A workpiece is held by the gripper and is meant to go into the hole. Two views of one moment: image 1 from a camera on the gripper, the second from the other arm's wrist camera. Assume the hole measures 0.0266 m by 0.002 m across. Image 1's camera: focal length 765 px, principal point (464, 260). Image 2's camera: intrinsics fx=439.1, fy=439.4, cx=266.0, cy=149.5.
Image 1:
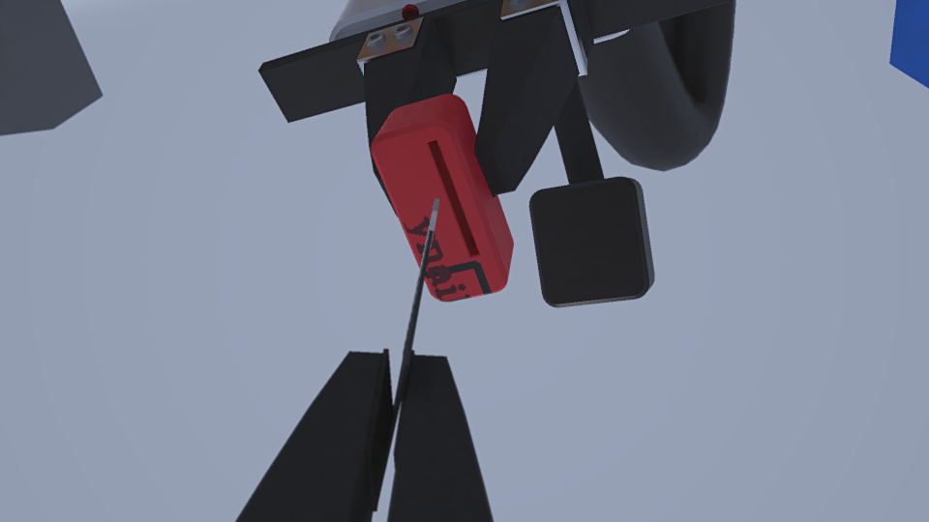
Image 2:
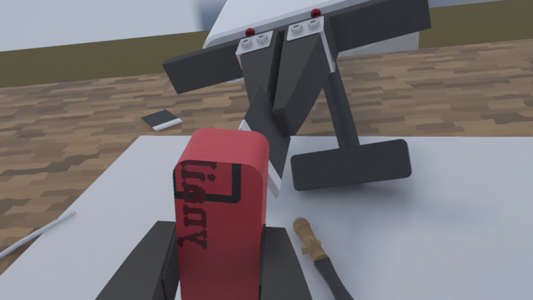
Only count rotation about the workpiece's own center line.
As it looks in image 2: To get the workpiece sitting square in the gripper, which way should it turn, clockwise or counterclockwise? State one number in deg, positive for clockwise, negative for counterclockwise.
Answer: 11

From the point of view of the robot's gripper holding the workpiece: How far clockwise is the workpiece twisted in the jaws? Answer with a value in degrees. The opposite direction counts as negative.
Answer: 11
